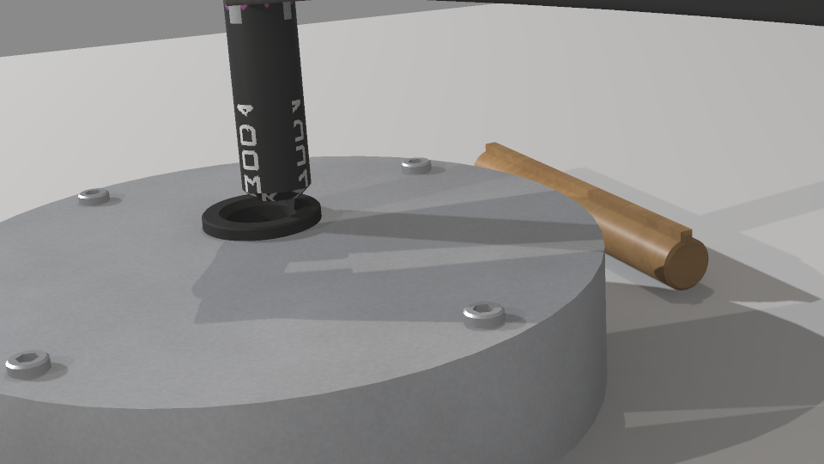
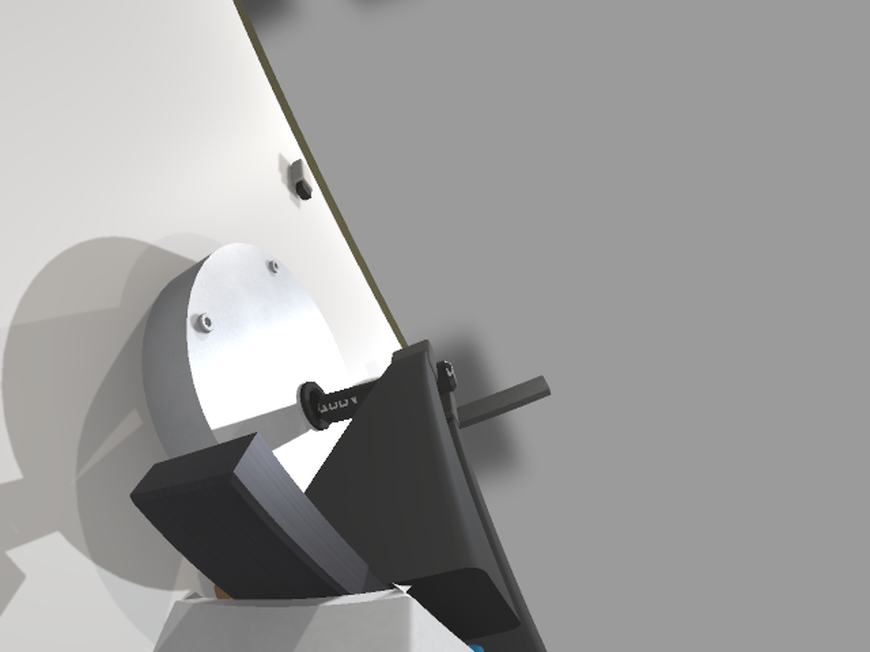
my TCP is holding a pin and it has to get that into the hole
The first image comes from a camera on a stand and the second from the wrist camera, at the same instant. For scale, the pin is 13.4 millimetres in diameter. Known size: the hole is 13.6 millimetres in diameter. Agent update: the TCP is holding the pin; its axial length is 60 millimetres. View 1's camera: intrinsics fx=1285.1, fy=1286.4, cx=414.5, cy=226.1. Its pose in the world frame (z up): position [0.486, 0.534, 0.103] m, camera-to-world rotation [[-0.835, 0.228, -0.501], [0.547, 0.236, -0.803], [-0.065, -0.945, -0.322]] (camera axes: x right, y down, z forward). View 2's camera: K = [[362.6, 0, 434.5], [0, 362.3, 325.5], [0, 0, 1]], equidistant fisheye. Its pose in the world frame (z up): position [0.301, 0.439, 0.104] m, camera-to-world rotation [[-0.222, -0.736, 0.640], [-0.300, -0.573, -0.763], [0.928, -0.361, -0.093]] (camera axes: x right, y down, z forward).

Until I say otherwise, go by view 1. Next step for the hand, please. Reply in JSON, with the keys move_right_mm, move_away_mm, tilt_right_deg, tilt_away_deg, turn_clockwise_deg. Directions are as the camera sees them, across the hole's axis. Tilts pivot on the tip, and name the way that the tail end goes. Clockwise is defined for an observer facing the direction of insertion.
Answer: {"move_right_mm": -3.5, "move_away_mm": -1.3, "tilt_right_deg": -1, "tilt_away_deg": -5, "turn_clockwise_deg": 0}
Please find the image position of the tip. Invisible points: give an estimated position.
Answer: [277, 195]
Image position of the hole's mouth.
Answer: [261, 209]
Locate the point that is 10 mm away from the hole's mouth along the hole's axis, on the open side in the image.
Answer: [255, 159]
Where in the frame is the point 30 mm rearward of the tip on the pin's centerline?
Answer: [263, 41]
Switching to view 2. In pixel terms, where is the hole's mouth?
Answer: [319, 404]
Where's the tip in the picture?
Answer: [322, 410]
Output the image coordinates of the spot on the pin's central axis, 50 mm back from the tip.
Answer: [431, 381]
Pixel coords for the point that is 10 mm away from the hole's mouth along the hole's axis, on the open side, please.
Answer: [337, 397]
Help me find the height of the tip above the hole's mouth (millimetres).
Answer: 2.0 mm
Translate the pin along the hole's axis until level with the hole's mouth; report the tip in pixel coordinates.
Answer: [319, 411]
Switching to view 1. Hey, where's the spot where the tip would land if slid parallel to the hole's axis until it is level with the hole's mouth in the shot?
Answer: [278, 205]
